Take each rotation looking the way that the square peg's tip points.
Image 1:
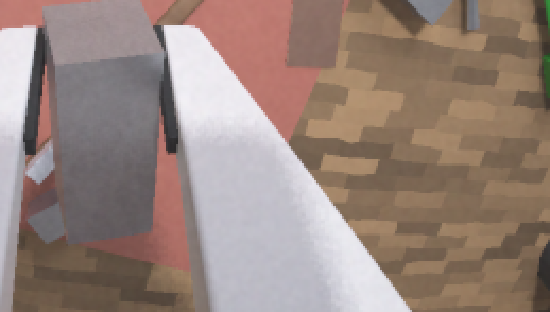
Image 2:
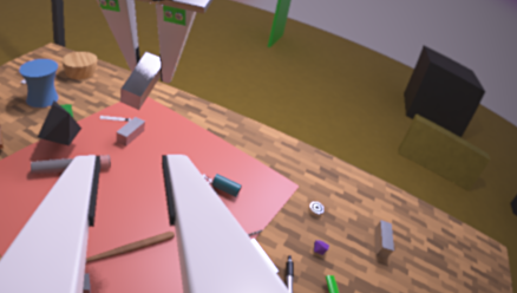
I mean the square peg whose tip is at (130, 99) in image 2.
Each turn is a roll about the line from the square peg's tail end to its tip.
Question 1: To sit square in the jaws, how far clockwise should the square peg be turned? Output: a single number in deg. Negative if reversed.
+10
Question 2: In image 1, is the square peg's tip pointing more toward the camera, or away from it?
Away
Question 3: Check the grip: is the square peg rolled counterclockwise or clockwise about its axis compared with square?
Counterclockwise
